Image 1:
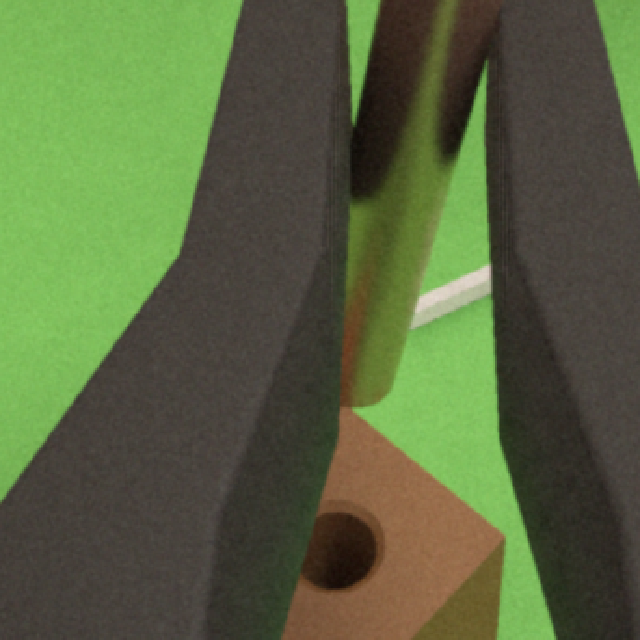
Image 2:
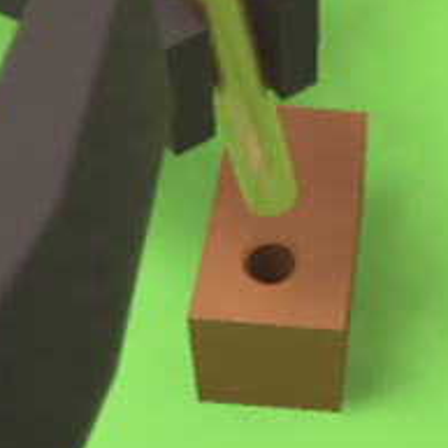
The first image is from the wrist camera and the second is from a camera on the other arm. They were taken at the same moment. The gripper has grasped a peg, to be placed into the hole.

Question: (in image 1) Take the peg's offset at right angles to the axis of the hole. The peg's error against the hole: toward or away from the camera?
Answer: Away
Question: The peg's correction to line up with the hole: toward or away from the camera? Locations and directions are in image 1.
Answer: Toward
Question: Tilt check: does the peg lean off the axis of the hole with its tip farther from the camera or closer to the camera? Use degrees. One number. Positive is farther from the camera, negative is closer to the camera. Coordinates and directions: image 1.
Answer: 2
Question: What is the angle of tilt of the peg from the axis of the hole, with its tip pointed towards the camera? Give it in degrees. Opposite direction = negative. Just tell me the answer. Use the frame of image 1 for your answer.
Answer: -2
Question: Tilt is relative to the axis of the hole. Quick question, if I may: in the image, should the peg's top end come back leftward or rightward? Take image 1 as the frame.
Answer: It should come back 10° leftward.
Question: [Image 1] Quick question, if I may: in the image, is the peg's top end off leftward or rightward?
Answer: It is off 10° rightward.
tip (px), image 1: x=351, y=368
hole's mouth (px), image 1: x=335, y=545
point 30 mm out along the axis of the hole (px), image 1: x=321, y=388
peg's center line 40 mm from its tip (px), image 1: x=422, y=77
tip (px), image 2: x=271, y=193
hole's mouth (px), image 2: x=270, y=260
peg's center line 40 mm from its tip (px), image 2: x=223, y=36
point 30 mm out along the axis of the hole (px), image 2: x=267, y=154
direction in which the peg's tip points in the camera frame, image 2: [0.06, 0.63, 0.77]
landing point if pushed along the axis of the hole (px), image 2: x=273, y=284
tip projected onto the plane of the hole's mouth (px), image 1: x=359, y=506
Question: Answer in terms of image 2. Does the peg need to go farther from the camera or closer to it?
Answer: Farther from the camera, by 5.3 mm.
